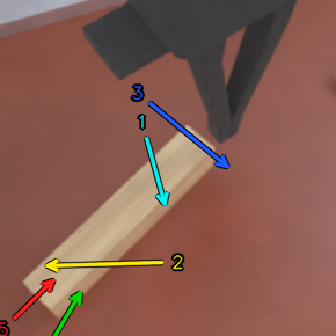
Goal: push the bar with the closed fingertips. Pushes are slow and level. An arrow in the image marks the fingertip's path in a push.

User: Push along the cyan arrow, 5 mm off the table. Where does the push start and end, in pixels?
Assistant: From (146, 138) to (164, 203)

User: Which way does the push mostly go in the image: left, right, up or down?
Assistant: down

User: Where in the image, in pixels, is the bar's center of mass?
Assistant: (124, 219)

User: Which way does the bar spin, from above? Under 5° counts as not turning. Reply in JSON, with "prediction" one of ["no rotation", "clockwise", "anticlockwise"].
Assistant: {"prediction": "clockwise"}
